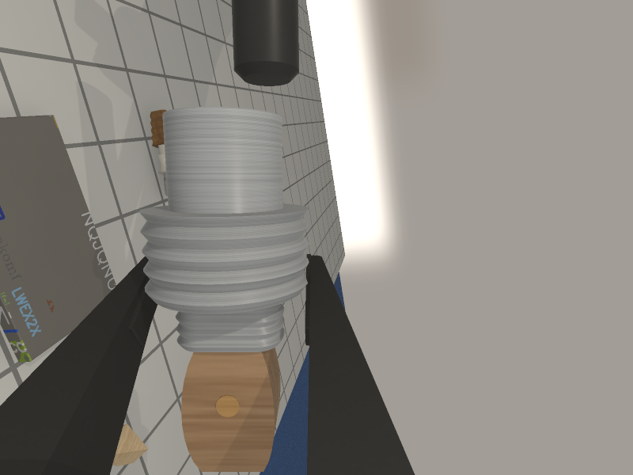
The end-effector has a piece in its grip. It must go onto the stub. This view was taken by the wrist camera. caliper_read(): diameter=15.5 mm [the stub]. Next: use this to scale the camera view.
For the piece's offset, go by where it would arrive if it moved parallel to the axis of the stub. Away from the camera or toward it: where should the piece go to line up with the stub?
Away from it
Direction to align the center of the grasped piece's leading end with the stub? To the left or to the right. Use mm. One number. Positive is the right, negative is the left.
10.0
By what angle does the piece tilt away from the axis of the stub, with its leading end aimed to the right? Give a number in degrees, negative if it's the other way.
0
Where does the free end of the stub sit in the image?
[267, 80]
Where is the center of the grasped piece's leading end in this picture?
[224, 116]
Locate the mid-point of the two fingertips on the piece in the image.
[236, 263]
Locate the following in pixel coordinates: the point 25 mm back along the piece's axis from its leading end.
[228, 228]
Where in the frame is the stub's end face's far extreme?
[266, 86]
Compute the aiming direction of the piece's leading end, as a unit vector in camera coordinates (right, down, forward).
[0.00, -0.99, -0.16]
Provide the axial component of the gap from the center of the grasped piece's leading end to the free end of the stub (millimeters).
9.9
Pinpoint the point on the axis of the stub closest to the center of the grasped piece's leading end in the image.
[268, 122]
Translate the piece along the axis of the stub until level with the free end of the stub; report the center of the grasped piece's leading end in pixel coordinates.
[222, 69]
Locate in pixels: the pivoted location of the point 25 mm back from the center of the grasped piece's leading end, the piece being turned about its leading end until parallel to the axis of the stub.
[228, 228]
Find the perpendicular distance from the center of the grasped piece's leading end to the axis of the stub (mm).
12.1
